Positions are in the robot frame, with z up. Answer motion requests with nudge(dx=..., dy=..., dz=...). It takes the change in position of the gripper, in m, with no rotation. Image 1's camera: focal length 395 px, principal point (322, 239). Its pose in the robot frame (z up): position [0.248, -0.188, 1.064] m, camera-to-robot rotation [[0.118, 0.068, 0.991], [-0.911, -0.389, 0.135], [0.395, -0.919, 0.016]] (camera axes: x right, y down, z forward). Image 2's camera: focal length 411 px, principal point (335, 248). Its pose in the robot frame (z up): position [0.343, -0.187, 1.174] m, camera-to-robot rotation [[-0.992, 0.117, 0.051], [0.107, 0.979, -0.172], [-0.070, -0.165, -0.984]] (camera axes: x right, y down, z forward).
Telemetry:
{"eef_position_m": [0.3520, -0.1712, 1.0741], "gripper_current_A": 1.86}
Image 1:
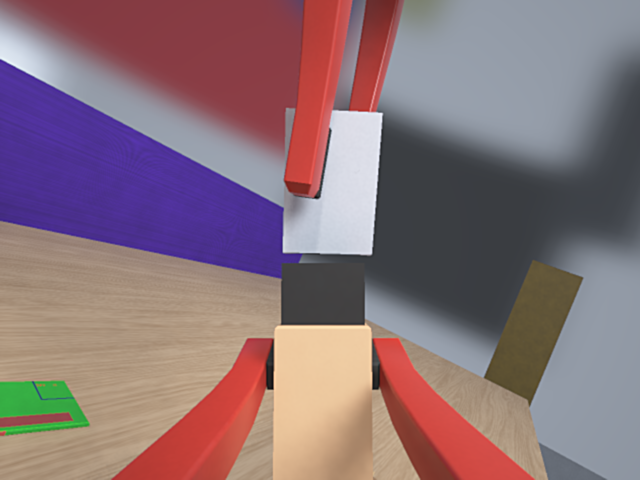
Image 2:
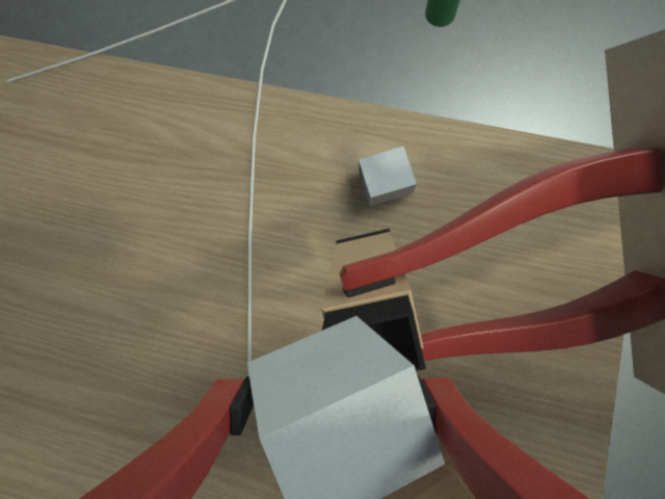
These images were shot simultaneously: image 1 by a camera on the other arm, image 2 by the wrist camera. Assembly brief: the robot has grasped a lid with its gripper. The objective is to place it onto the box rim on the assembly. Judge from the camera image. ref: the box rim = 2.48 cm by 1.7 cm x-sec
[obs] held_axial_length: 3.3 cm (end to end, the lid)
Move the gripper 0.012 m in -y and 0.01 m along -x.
nudge(dx=-0.0100, dy=-0.0120, dz=0.0000)
